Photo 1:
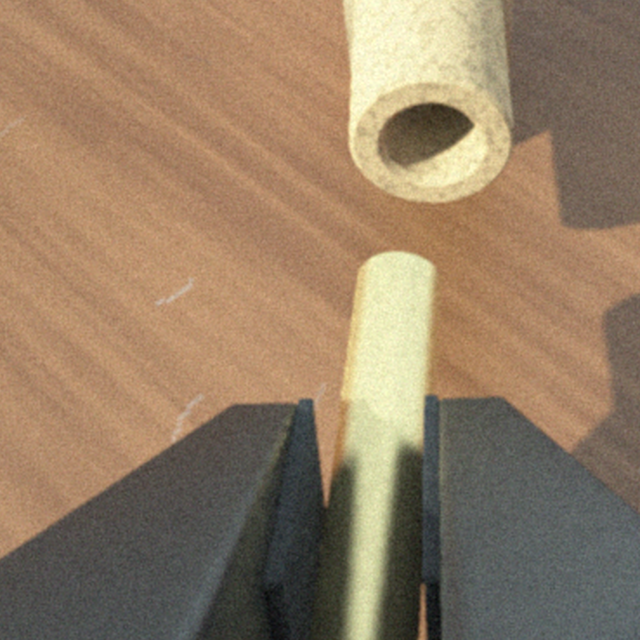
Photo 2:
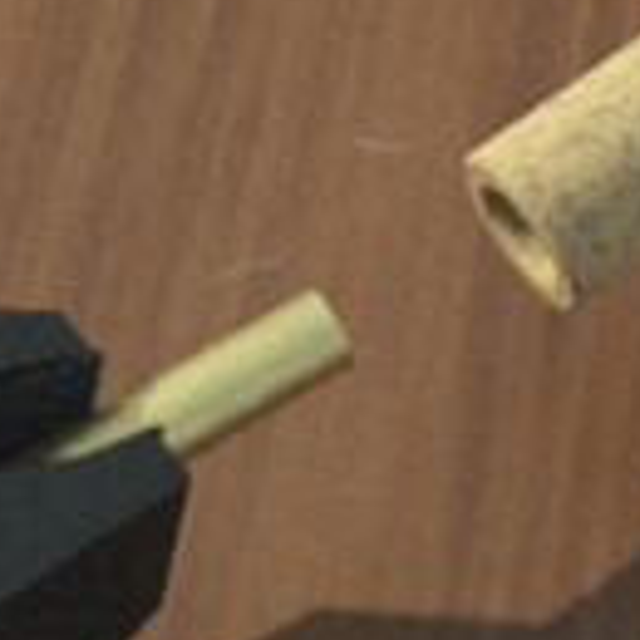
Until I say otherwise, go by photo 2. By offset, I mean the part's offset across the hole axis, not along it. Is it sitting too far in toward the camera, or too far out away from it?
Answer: Too far out away from it
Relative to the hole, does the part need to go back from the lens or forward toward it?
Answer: Forward toward the lens, 1.3 mm.
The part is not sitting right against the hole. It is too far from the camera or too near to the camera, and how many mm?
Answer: Too far from the camera, by 1.3 mm.
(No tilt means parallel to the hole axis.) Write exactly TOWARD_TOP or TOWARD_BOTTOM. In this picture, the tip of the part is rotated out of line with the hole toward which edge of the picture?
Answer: TOWARD_BOTTOM
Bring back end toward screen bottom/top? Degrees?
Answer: Toward screen bottom, 5°
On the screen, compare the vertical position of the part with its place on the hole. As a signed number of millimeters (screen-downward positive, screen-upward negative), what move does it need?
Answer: +2.7 mm
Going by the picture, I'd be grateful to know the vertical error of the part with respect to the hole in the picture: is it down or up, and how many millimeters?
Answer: Up, 2.7 mm
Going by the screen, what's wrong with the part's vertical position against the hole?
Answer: It's high
